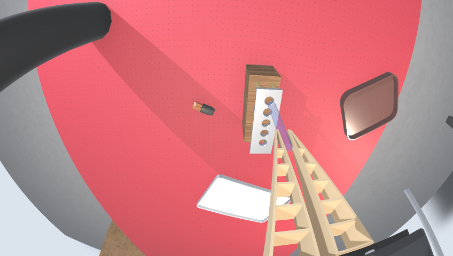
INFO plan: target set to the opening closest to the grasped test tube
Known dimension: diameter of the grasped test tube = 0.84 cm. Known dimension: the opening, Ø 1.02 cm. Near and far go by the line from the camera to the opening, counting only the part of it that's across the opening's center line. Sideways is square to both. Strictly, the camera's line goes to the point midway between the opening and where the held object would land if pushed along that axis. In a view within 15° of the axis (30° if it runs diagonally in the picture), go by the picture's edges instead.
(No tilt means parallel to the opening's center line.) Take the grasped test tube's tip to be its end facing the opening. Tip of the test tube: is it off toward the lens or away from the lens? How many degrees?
Toward the lens, 3°
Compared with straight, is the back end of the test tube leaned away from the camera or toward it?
Away from the camera
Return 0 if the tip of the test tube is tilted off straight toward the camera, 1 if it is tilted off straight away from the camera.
0
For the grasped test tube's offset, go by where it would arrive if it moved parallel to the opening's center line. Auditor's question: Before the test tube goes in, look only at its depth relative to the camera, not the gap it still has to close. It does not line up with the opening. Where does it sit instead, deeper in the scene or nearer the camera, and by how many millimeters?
Nearer the camera, 3.3 mm
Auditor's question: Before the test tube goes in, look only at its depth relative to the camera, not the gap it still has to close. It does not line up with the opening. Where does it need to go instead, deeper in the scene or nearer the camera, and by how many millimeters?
Deeper in the scene, 3.3 mm
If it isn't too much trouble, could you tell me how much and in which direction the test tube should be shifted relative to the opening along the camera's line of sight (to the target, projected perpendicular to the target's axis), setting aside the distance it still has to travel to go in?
3.3 mm away from the camera
